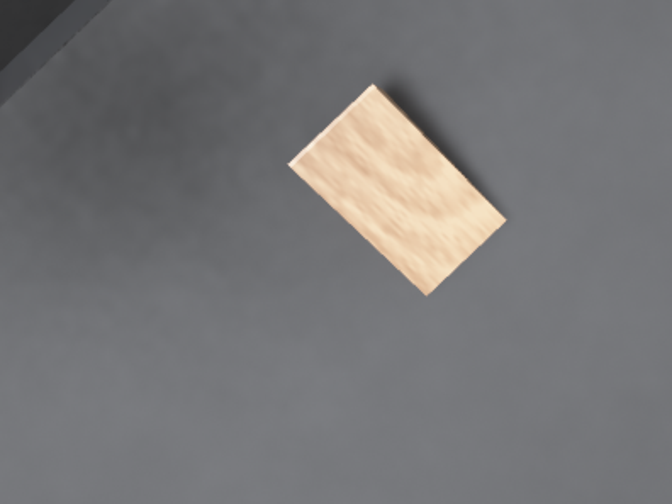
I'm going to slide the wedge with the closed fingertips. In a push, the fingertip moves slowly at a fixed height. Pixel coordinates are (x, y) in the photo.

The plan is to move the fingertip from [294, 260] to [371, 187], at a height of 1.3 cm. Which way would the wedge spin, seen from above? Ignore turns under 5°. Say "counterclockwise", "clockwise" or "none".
none
